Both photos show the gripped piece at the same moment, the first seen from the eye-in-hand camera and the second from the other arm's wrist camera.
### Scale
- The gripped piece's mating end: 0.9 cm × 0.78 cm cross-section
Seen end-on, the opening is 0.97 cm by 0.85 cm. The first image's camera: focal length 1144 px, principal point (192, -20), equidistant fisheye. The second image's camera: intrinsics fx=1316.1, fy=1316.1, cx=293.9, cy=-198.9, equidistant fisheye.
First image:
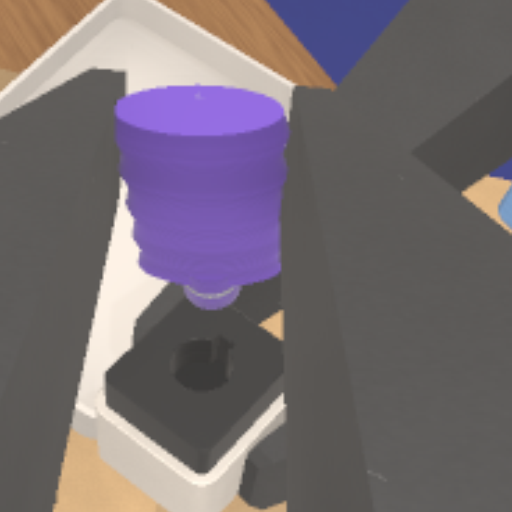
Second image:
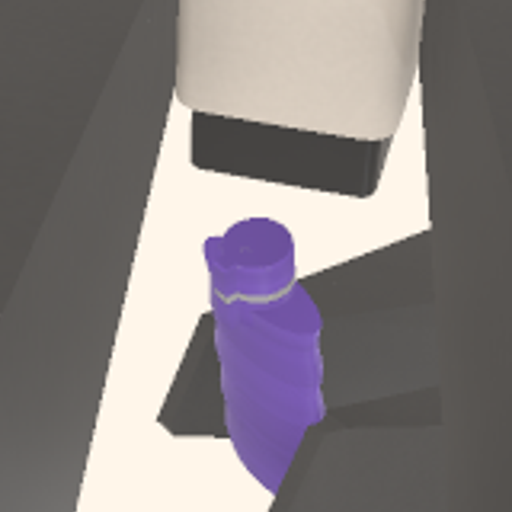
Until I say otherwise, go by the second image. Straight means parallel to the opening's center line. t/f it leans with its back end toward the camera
false
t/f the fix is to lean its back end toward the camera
true
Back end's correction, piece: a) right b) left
b
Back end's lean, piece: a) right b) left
a
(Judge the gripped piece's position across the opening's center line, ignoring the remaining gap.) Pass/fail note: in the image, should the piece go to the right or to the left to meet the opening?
To the right
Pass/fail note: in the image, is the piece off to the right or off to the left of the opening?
Off to the left
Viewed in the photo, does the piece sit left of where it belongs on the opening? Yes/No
Yes
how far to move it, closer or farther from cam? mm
farther, 4.5 mm
